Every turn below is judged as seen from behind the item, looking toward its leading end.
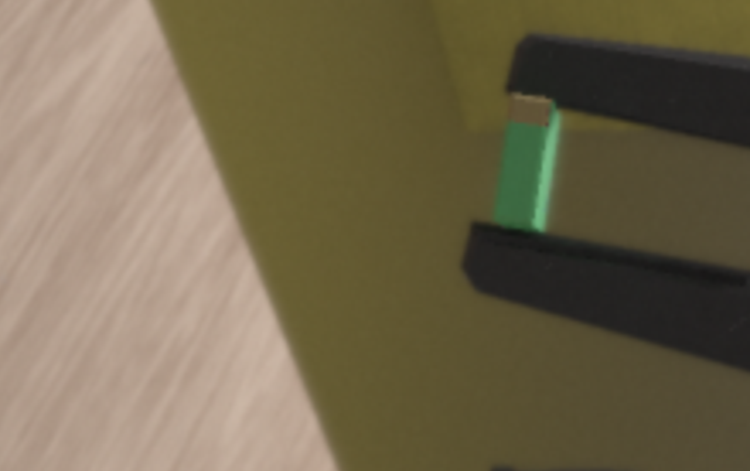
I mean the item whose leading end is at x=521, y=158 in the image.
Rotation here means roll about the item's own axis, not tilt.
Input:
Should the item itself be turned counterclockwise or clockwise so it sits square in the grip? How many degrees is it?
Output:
7 deg counterclockwise
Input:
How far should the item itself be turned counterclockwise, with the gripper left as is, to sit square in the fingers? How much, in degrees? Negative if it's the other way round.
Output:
7
